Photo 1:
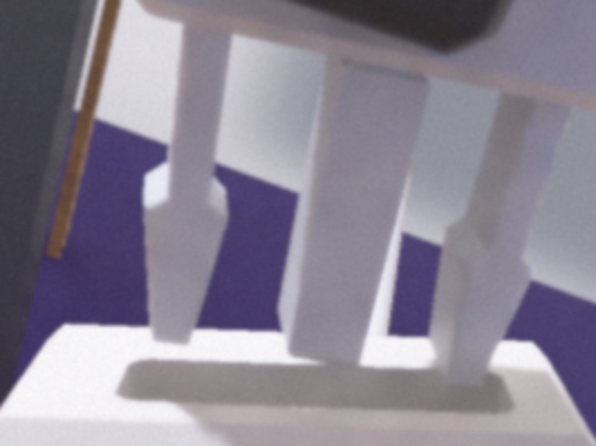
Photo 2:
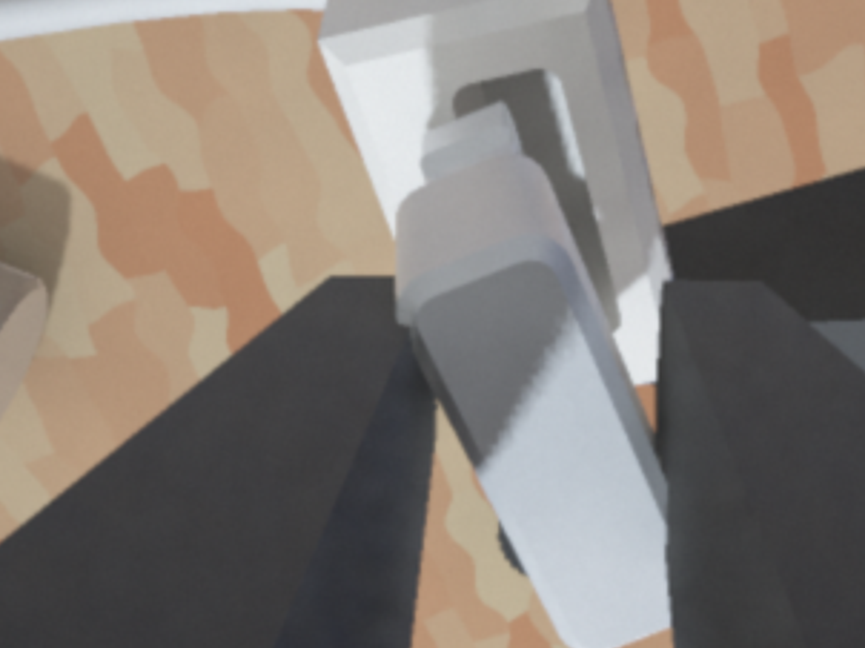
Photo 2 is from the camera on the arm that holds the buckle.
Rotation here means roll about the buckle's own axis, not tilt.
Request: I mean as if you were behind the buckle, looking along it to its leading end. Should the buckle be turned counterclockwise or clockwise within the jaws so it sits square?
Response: Clockwise

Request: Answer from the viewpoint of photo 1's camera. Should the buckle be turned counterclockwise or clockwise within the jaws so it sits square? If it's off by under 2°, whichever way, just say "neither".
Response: Clockwise

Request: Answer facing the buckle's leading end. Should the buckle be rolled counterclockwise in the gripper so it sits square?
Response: Yes
